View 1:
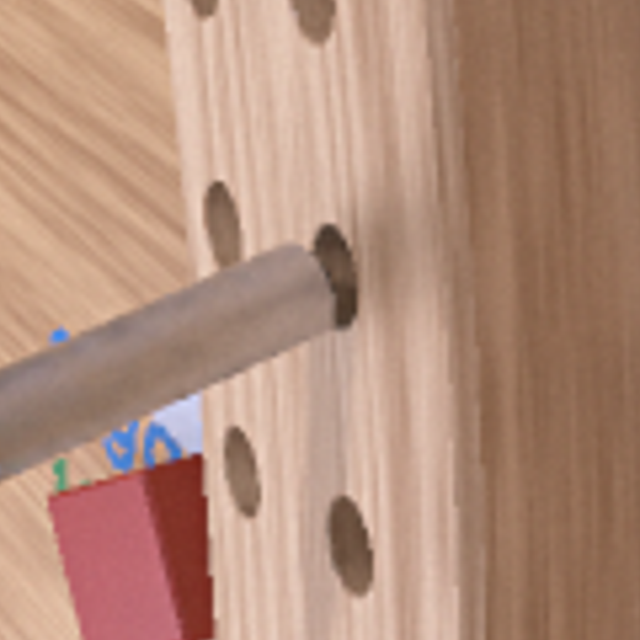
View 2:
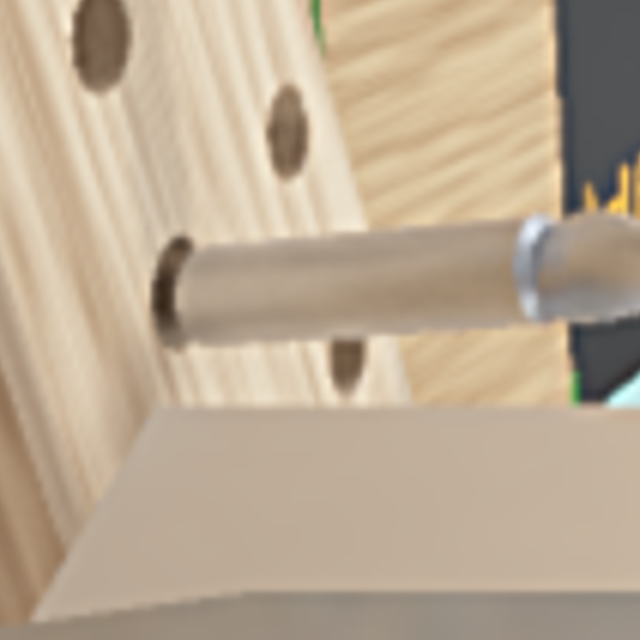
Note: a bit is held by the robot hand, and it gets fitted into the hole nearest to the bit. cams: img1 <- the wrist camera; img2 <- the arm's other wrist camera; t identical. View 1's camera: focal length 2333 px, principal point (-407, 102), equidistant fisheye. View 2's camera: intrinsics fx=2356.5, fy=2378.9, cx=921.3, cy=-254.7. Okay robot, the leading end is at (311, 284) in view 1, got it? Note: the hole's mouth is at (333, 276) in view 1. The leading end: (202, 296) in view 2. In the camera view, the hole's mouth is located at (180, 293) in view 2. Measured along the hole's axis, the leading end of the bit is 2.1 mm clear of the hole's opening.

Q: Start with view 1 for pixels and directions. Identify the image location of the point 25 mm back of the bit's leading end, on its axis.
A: (28, 412)
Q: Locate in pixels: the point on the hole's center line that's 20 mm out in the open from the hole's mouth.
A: (85, 324)
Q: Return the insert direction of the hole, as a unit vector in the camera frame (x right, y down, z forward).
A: [0.98, -0.15, 0.12]
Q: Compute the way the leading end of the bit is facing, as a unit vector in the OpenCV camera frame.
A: [0.91, -0.33, 0.26]
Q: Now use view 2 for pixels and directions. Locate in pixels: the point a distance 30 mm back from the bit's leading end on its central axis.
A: (547, 269)
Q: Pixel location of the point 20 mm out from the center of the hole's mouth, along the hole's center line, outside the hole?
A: (434, 285)
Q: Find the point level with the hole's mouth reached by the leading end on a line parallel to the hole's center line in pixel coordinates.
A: (175, 297)
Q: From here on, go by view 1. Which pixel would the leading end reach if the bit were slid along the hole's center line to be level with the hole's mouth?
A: (337, 279)
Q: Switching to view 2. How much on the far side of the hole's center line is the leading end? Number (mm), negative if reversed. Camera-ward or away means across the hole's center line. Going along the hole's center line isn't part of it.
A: -1
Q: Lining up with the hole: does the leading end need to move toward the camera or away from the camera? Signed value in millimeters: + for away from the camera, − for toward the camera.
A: 1
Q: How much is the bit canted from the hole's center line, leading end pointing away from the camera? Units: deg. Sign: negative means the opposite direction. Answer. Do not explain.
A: 13
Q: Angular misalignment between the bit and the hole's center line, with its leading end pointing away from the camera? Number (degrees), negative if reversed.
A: 13
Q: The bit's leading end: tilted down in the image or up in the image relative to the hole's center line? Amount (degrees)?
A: Down, 2°
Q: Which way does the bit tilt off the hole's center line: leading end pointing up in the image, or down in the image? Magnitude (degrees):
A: Down, 2°
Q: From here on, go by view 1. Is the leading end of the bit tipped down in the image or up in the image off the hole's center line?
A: Up
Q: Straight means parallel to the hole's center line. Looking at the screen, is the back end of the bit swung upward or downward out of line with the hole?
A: downward
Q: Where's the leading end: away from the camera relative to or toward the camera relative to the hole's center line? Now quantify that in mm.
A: Toward, 1 mm
